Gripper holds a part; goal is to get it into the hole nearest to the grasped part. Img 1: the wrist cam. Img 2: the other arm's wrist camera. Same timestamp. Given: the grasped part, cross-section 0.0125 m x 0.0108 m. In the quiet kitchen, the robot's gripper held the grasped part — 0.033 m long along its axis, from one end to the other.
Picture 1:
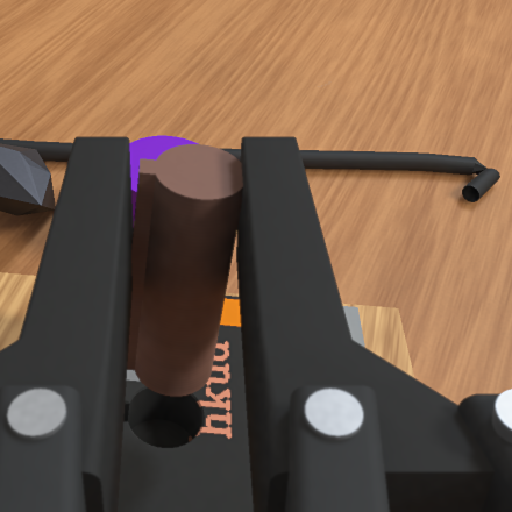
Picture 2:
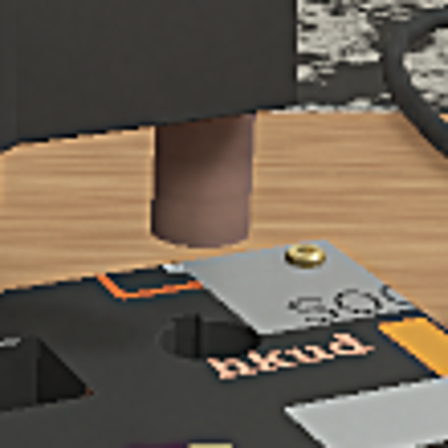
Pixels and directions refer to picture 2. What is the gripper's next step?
Move the part 1.4 mm to the right. Then push it straight in.
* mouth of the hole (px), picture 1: (165, 414)
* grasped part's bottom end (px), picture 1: (172, 365)
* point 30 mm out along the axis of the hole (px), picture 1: (187, 268)
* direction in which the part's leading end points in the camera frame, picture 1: [-0.11, 0.80, 0.58]
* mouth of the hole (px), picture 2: (209, 339)
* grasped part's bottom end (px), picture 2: (199, 230)
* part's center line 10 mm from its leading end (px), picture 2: (204, 143)
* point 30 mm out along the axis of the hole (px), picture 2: (216, 79)
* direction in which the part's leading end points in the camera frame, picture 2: [-0.06, 0.98, 0.19]
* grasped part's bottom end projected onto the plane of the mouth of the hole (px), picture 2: (196, 340)
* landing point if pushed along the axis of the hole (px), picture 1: (163, 422)
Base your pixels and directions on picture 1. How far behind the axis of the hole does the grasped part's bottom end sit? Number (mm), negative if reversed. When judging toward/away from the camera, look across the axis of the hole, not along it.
-1.5
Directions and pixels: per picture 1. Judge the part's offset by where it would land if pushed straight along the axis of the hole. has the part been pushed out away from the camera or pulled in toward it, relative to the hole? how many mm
pulled in toward the camera, 1.5 mm
